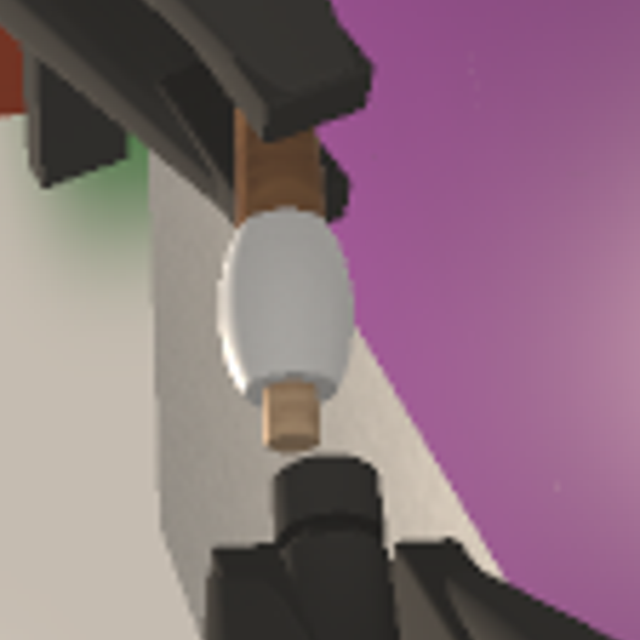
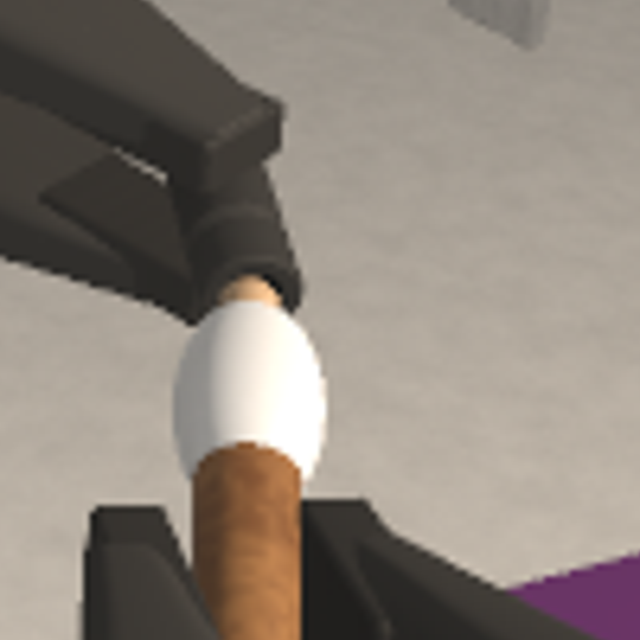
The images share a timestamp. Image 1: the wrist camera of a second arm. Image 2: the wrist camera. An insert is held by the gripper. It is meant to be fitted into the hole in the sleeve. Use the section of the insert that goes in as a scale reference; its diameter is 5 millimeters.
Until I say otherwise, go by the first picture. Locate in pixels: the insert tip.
(292, 443)
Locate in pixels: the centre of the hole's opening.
(323, 479)
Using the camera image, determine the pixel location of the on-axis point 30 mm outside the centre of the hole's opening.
(295, 221)
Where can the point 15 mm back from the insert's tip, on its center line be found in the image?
(285, 294)
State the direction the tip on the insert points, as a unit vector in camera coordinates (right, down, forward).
[-0.02, 0.93, -0.37]
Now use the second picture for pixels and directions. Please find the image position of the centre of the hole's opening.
(251, 299)
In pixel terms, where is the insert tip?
(248, 299)
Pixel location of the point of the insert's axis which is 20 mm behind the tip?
(247, 464)
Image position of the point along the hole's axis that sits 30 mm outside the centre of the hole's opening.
(322, 551)
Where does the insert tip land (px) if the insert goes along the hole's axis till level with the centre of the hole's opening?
(242, 277)
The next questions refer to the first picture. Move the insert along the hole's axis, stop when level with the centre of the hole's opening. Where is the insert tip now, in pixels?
(295, 473)
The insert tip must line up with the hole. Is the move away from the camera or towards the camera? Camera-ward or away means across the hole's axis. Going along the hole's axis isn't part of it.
Away
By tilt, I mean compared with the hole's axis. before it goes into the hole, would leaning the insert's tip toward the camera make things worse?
no
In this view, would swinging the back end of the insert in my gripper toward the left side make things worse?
No
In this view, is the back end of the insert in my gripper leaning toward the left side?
No
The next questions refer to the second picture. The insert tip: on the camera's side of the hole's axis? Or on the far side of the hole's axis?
Camera's side
